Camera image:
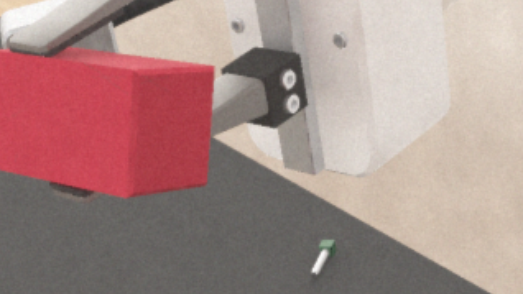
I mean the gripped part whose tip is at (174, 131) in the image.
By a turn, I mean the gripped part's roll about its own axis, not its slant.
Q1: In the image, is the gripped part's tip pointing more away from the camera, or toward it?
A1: toward

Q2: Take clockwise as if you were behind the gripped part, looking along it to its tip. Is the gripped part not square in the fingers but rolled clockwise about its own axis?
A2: no

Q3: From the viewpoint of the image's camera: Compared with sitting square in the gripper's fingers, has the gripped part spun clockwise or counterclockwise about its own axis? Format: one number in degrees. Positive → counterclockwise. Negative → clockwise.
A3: -24

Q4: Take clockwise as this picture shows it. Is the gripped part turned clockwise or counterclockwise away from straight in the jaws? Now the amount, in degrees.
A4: clockwise, 24°
